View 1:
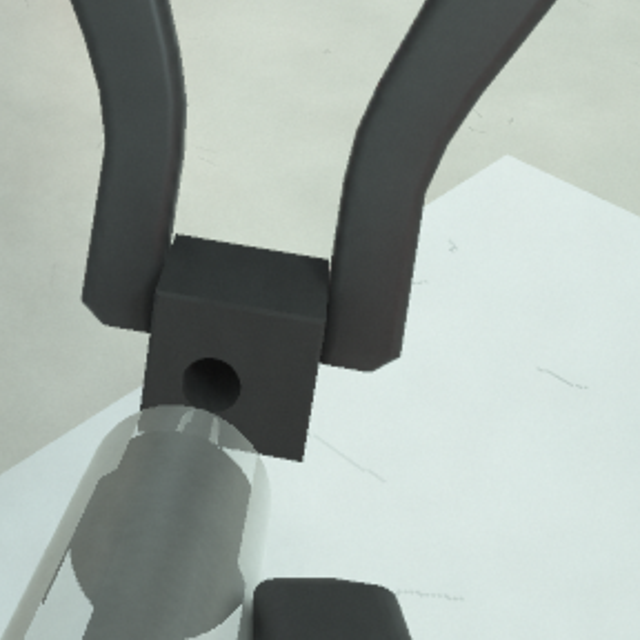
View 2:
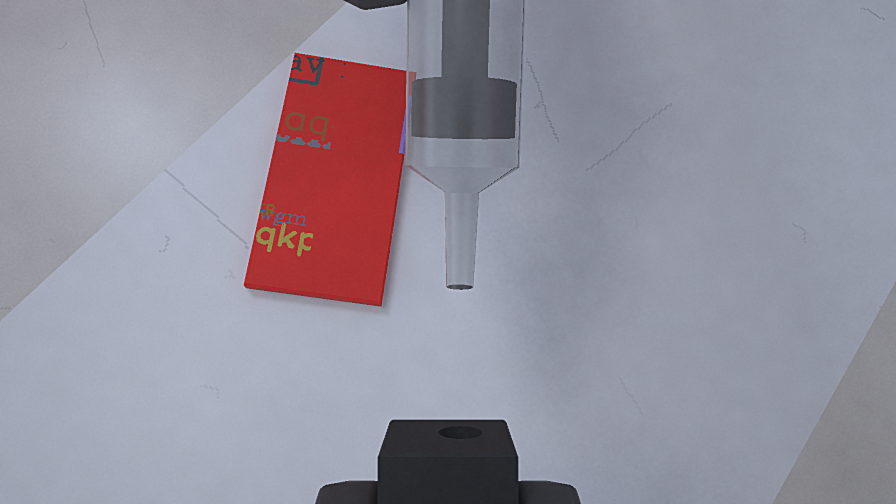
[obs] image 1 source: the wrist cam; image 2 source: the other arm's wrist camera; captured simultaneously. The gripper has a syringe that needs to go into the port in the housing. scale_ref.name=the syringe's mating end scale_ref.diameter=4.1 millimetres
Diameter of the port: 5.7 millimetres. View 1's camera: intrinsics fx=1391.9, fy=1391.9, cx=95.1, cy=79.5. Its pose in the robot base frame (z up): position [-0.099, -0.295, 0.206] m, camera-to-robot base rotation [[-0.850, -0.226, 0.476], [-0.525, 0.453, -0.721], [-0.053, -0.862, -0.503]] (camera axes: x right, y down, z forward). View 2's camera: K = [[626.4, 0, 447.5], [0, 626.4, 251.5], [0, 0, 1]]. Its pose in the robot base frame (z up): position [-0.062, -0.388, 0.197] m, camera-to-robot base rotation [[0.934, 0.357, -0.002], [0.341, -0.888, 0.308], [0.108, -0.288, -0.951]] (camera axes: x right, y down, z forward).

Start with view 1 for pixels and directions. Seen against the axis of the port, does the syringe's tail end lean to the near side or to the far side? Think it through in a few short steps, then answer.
If it were straight, the syringe would be seen about 28° from end-on
It's seen about 20° from end-on
Its tail end leans 28 - 20 = 8° to the near side, so its tip points to the far side
Final answer: near side
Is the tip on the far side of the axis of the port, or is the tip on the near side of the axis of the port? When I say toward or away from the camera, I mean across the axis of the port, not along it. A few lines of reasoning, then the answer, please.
View 1: tip at (199, 428), port at (210, 385)
View 2: tip at (459, 287), port at (460, 432)
Let g be the gap along the axis, d the offset away from view 1's camera, and s the offset to the right in view 1
s ≈ -0.2 mm
In view 1 it looks 3.5 mm out along the axis: 0.45 g + 0.89 d = 3.5
In view 2 it looks 16.7 mm out along the axis: 0.96 g + 0.28 d + 0.01 s = 16.7
Solving: g = 19.1 mm, d = -5.7 mm
Final answer: near side
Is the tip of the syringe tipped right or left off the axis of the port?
right
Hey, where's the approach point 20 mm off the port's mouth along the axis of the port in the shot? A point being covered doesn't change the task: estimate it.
(186, 494)
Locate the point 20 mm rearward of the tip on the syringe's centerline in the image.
(167, 529)
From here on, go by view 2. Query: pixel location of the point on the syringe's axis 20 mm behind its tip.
(463, 115)
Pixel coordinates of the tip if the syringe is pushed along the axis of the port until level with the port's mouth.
(459, 445)
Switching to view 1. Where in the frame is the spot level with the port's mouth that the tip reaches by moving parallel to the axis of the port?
(220, 332)
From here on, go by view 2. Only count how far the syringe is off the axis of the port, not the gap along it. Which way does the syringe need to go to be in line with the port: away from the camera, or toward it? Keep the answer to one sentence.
It needs to go away from the camera.
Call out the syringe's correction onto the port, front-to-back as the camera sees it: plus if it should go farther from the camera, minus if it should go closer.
+5.5 mm
